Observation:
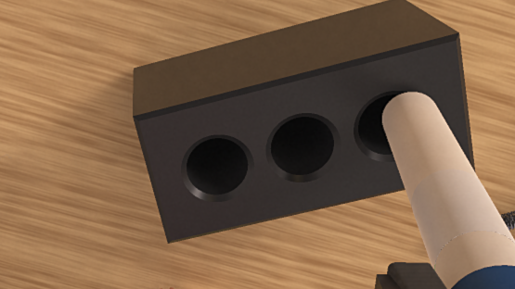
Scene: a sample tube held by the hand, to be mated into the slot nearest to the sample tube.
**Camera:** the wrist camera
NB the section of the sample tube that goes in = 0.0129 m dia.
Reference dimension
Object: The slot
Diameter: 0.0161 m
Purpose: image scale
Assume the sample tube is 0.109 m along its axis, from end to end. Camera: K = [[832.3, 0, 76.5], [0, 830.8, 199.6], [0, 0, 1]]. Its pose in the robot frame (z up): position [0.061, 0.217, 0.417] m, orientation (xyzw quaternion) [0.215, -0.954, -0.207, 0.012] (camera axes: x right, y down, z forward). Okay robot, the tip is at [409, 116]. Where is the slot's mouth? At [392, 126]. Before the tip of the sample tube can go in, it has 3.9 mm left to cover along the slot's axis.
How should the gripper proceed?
Tilt the sample tube's back end 9° to the right, pivoting on its tip. Shift the sample tube 0.2 cm to the left and 0.4 cm toward the bottom of the picture. Then push it straight in.
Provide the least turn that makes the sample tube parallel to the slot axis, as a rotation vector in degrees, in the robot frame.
[3, -8, 0]
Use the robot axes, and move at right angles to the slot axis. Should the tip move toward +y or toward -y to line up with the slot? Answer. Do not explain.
+y
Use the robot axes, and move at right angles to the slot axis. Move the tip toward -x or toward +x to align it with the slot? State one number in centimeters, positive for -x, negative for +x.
-0.1
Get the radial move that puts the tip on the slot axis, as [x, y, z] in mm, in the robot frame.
[0.6, 4.8, 0.0]
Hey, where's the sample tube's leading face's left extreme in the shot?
[384, 114]
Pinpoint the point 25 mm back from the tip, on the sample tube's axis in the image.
[424, 149]
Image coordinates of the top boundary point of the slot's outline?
[397, 96]
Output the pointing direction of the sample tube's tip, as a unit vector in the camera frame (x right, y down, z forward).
[0.22, -0.39, 0.90]
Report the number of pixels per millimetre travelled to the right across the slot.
4.0
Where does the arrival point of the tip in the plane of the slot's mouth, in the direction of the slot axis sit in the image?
[404, 111]
